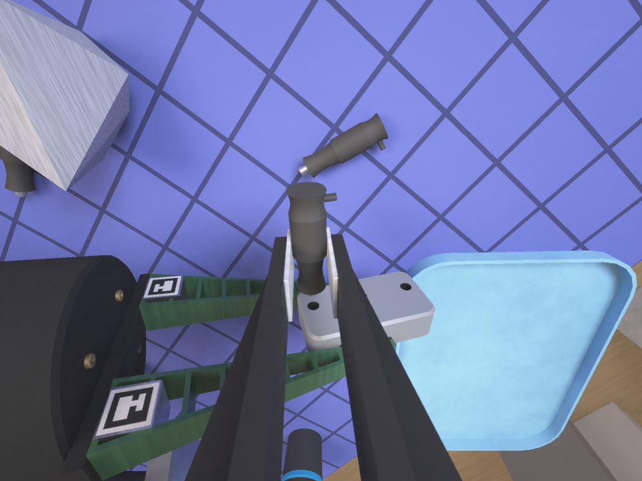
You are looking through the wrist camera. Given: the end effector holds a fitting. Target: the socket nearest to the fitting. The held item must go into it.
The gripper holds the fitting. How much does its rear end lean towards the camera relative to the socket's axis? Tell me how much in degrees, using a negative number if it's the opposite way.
0
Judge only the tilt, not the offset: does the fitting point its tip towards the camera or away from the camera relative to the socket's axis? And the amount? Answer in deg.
0°
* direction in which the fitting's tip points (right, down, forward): [0.02, 0.84, 0.55]
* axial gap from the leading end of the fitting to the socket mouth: 11.2 mm
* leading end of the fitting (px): x=311, y=293
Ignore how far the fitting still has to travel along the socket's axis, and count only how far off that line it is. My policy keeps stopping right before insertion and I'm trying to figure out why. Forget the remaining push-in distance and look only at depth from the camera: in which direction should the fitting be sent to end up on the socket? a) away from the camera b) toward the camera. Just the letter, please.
a
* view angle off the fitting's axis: 47°
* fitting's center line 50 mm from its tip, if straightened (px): x=307, y=193
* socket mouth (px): x=313, y=305
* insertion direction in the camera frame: [0.02, 0.84, 0.54]
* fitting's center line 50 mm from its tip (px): x=306, y=193
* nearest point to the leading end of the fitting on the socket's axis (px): x=312, y=288
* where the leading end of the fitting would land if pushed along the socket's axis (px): x=312, y=310
